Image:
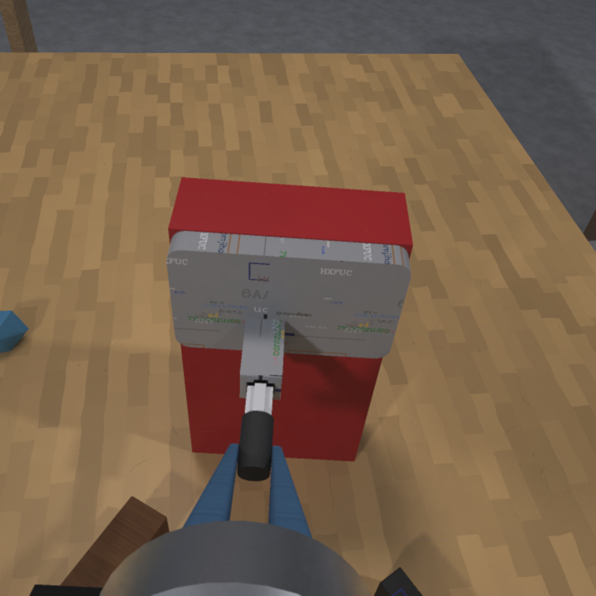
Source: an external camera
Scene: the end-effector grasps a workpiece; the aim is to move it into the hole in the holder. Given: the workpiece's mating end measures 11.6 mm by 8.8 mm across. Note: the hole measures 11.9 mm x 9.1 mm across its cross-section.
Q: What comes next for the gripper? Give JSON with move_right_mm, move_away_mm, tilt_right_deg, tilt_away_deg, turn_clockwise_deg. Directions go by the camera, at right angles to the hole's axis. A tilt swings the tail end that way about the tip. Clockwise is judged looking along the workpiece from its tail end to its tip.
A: {"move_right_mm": 0.1, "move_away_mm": 0.1, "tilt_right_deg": 0, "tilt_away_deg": 0, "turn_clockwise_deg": 0}

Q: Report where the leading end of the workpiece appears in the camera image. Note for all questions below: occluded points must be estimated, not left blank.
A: (260, 390)

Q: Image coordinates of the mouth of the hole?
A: (260, 387)

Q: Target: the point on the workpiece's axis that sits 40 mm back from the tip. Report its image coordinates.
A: (253, 470)

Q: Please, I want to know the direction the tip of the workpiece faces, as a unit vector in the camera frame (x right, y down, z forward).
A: [0.03, -0.73, 0.69]

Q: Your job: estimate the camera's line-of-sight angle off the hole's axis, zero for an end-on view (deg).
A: 55°

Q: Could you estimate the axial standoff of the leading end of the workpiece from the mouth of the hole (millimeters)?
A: 1.3 mm

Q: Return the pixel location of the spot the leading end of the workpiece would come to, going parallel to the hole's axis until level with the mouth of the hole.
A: (260, 387)

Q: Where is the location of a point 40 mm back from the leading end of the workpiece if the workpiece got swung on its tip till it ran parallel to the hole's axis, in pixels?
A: (253, 470)
